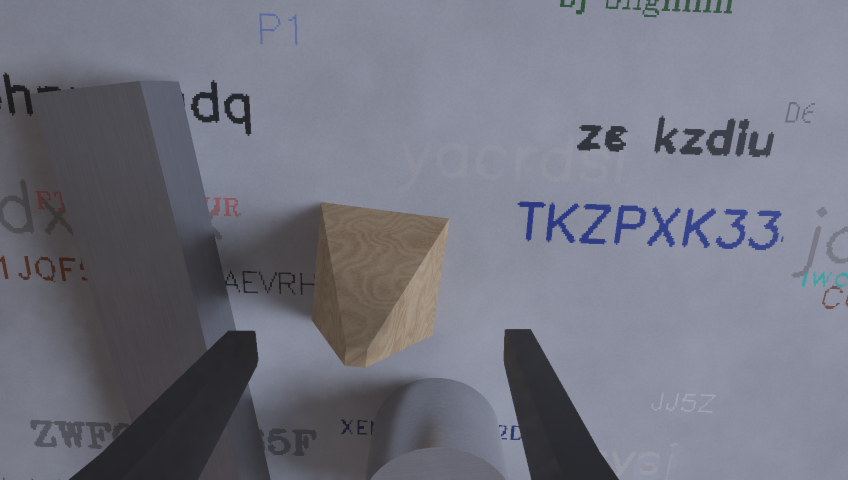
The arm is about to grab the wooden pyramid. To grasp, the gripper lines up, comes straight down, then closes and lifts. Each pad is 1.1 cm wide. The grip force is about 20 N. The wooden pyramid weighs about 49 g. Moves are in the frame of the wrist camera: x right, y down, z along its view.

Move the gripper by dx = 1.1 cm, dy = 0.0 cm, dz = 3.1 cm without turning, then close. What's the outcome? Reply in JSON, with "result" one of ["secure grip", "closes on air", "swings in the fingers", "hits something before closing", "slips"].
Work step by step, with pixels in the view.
Open fingertips: [318, 328] and [523, 327]
Their height above the table: 5.3 cm
Way in: clear.
The fingers overlap it by 2.2 cm from their tips.
Width at the pads: 1.9 cm
Once gripped, the pads press on it about 20° from head-on.
Weight: about 49 g
Center of mass: [373, 289], 0.2 cm horizontally from the middle of where it's gripped
The pads can hold that.
Answer: {"result": "secure grip"}

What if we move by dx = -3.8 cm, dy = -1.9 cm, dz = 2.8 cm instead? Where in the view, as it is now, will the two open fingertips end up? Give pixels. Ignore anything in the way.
[166, 270] and [373, 269]

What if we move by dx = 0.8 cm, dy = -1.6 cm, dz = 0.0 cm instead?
[286, 286] and [533, 284]

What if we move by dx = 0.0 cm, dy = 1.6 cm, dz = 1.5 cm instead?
[272, 388] and [496, 387]

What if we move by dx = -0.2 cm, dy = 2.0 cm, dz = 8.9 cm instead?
[314, 349] and [468, 349]

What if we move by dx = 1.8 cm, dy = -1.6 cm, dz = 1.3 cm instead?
[330, 283] and [557, 281]

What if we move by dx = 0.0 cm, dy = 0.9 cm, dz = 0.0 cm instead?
[258, 379] and [505, 378]
